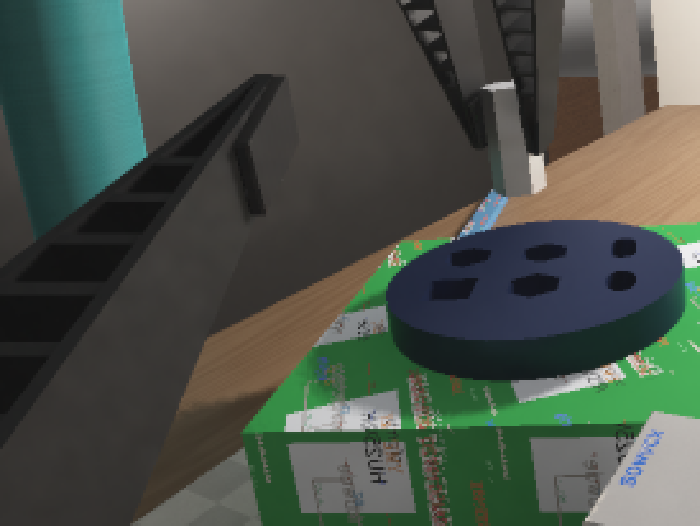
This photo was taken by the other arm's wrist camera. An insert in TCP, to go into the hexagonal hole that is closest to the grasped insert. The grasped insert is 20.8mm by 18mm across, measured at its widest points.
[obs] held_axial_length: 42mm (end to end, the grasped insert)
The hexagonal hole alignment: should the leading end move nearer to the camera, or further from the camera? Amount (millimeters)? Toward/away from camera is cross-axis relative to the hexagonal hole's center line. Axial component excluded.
Unclear from this view: somewhere between 5.0 mm nearer and 7.0 mm further. I'd look again from closer, or from another side.
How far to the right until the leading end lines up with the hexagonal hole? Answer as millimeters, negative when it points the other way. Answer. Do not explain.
0.6
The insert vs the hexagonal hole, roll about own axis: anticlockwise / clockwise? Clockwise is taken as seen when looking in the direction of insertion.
Clockwise
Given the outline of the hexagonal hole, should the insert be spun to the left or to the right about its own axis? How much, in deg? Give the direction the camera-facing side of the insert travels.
22° right
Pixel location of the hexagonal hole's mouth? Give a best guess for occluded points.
x=533, y=284
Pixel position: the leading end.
x=520, y=189
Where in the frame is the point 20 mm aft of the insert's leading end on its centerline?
x=513, y=140
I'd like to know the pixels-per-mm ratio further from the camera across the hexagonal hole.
1.0
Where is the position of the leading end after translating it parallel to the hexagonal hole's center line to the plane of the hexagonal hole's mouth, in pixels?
x=532, y=288
